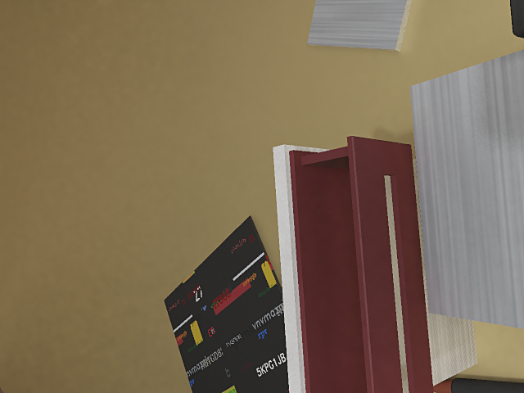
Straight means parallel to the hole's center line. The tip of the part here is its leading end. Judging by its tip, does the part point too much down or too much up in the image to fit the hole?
up

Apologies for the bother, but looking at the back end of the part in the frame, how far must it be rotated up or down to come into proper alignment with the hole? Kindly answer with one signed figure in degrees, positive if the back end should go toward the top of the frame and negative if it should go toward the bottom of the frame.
+2.6°

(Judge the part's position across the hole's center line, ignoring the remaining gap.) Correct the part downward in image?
Yes

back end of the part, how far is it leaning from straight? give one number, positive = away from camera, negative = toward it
-9.8°

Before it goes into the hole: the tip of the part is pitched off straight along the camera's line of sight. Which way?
Away from the lens

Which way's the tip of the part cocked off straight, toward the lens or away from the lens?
Away

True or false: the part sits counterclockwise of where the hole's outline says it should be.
True.
